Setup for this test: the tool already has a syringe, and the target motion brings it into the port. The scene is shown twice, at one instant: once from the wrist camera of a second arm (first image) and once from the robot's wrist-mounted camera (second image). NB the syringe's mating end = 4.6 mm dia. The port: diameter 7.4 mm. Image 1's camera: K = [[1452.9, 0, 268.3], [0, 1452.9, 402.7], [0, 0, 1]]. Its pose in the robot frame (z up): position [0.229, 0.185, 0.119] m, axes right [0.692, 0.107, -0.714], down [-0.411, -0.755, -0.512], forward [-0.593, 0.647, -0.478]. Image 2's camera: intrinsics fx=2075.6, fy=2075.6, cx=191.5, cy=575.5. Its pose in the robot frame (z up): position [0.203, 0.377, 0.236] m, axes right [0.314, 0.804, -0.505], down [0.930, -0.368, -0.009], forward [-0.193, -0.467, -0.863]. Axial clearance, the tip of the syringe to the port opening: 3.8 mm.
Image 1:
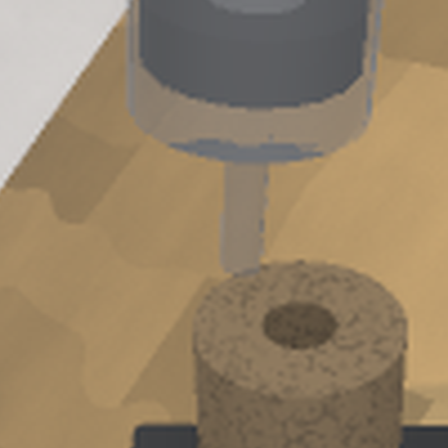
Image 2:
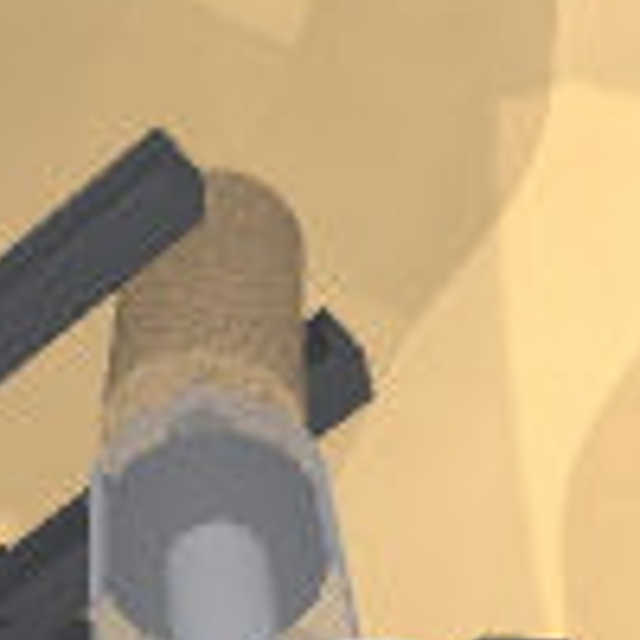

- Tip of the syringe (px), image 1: (241, 266)
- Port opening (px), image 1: (299, 325)
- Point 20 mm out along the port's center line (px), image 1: (301, 150)
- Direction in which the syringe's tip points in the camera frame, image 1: [-0.05, 0.79, 0.61]
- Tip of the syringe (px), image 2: (197, 396)
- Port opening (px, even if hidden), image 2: (202, 437)
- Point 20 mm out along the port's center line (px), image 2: (195, 552)
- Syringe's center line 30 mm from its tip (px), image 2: (218, 576)
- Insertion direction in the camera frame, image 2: [0.04, -0.59, 0.80]
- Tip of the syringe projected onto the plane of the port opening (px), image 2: (198, 375)
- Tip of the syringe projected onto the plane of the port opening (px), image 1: (241, 296)
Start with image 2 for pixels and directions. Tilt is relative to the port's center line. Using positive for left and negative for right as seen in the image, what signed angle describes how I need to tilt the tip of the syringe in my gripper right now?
-5°
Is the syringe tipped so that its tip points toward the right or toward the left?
Its tip points toward the left.
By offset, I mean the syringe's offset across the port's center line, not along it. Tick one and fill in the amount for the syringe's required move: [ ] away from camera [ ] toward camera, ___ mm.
Away from camera, 7.3 mm
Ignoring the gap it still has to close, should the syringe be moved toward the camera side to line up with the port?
No
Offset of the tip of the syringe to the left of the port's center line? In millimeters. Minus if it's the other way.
+0.8
